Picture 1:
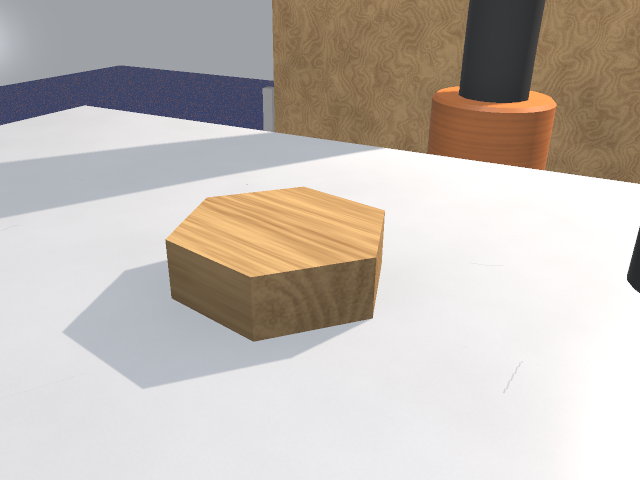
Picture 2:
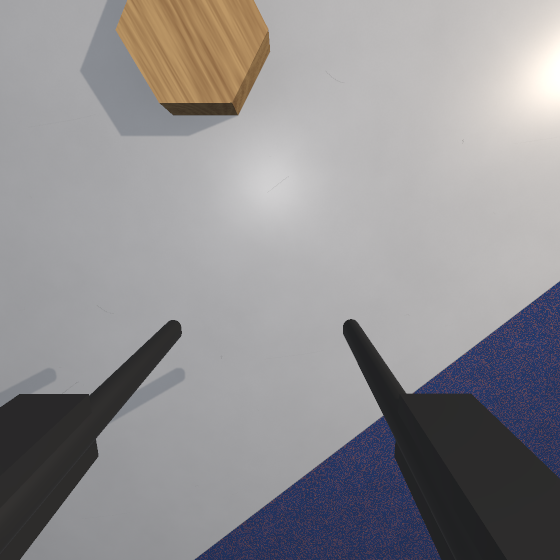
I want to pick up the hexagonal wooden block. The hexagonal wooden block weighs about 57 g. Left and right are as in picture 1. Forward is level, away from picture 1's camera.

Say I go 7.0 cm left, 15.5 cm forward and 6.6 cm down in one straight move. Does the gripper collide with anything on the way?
Yes.
